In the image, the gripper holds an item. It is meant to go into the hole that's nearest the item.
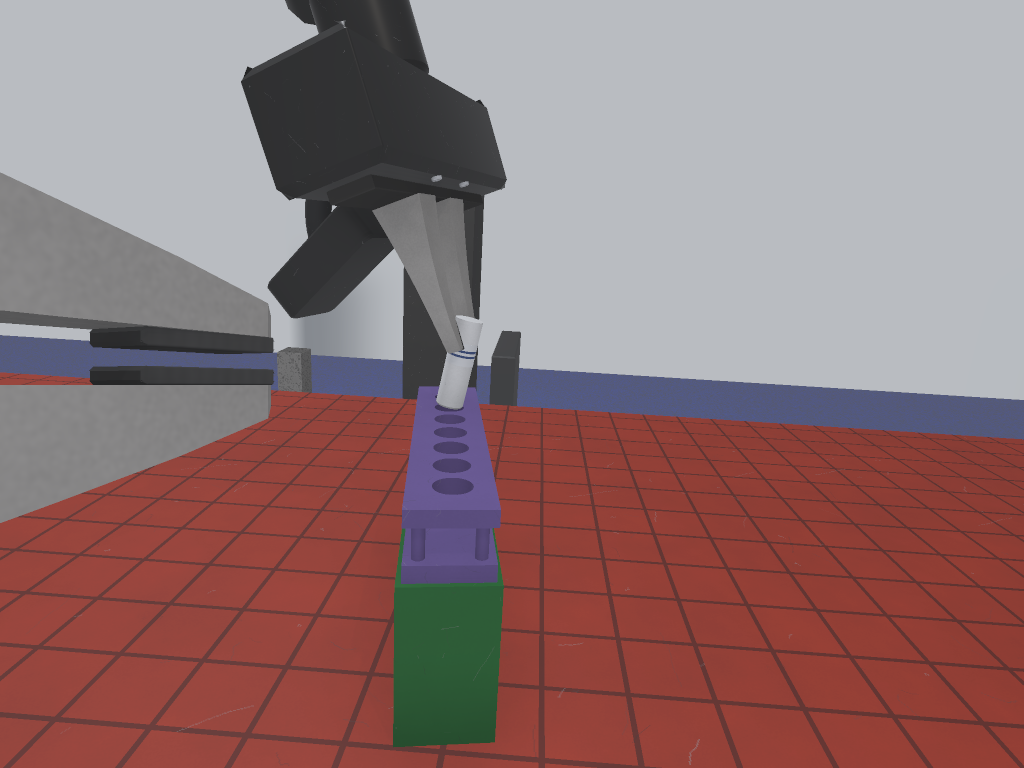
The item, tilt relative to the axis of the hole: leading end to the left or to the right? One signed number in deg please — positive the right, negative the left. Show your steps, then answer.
Leading end at (449, 404)
30 mm back along its center line: (461, 351)
If it were straight, that would be at (450, 349)
The difference has a component of 11.1 px to the right
At about 1.92 px/mm, that's 11.1 / 1.92 = 5.8 mm
Its top leans asin(5.8 / 30) = 11° that way, so its leading end points to the left
Final answer: -11
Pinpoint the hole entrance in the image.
(449, 407)
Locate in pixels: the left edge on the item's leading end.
(437, 402)
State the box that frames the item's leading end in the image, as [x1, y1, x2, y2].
[437, 400, 461, 409]
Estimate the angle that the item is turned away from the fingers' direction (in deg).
31
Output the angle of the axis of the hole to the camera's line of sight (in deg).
73
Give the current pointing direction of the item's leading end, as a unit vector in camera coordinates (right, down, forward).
[-0.25, 0.94, 0.24]
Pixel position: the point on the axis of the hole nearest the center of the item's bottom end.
(449, 404)
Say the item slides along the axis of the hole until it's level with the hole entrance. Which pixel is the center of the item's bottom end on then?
(449, 407)
